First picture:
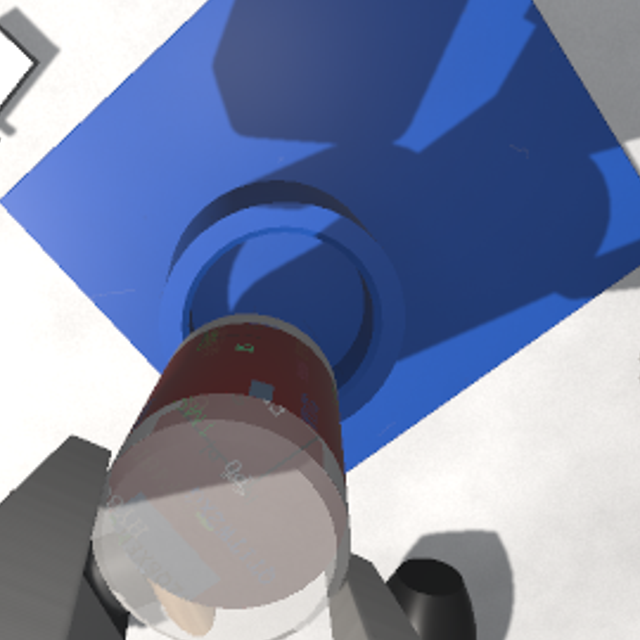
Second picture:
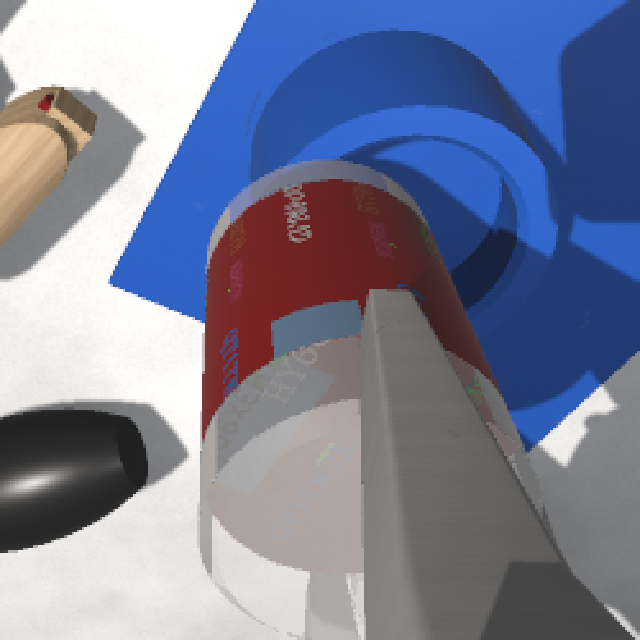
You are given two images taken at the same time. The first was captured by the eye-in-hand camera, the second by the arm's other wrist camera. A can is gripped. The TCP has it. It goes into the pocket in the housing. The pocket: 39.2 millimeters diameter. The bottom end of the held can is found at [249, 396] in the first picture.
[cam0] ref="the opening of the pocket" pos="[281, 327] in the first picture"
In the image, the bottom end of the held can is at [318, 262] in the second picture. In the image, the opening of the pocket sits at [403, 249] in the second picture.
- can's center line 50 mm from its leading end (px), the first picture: [226, 505]
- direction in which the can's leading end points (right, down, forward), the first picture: [0.10, -0.36, 0.93]
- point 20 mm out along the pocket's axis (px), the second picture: [421, 323]
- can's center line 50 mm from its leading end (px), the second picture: [356, 464]
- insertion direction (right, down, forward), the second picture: [-0.02, -0.67, 0.74]
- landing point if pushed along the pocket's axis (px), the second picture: [316, 242]
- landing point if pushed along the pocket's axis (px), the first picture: [248, 386]
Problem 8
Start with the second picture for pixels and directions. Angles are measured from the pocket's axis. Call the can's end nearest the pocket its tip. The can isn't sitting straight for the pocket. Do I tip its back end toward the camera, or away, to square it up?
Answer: Away
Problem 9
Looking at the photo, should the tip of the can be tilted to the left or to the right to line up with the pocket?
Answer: To the right.
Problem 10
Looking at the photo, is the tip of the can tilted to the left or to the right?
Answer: To the left.
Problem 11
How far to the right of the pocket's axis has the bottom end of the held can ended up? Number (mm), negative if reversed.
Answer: -14
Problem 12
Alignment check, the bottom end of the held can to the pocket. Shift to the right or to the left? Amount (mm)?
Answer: right, 14 mm
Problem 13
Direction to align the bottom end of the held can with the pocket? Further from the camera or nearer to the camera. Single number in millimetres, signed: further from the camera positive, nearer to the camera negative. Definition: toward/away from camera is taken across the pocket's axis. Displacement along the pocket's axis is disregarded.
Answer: 5
